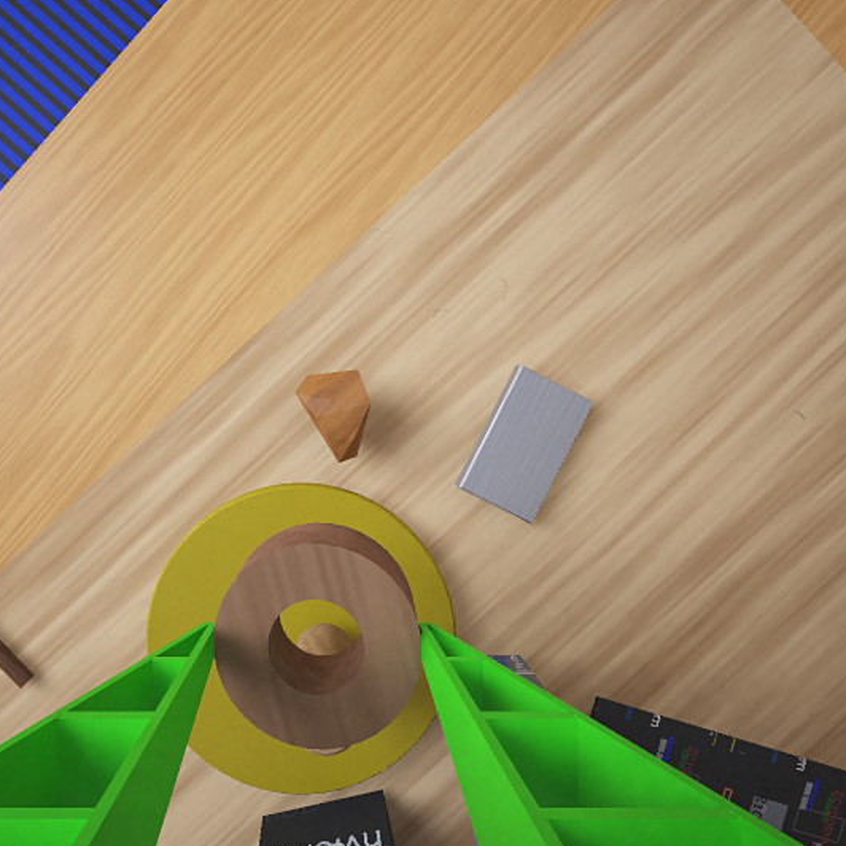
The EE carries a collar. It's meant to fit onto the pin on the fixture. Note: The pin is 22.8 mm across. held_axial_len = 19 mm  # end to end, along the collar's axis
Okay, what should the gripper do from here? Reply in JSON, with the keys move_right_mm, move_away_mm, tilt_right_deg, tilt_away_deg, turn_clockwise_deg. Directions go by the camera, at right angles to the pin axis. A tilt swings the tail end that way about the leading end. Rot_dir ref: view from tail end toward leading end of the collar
{"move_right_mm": 0.5, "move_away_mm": 39.7, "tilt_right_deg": 5, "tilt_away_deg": -1, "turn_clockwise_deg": 0}
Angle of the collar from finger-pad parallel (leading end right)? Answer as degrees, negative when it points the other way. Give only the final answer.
5.0
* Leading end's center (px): (321, 613)
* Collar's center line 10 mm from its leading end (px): (318, 630)
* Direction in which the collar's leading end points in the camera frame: [0.09, -0.04, 1.00]
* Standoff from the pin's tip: 14.5 mm
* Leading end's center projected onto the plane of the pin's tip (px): (321, 593)
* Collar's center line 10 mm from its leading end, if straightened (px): (322, 629)
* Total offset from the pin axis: 39.7 mm
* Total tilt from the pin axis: 5.2°
